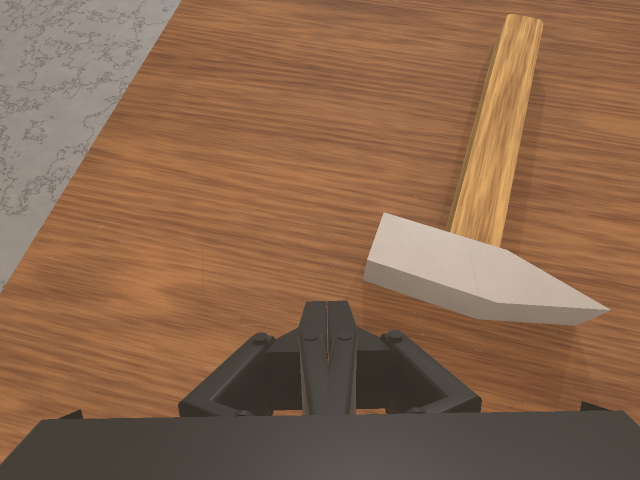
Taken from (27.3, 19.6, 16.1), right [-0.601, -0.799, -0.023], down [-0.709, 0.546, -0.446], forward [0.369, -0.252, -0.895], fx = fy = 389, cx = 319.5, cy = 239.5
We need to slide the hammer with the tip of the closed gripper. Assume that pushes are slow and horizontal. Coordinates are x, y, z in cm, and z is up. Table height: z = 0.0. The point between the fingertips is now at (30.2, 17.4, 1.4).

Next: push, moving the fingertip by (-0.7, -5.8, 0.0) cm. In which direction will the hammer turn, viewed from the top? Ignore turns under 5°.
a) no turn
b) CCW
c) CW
c

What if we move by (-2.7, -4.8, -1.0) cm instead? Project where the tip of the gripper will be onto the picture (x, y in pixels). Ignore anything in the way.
(460, 312)

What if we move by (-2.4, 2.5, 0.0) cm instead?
(310, 425)

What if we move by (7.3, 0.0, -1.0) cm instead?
(233, 208)

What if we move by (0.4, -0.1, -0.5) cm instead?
(323, 320)

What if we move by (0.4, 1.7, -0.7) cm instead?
(287, 348)
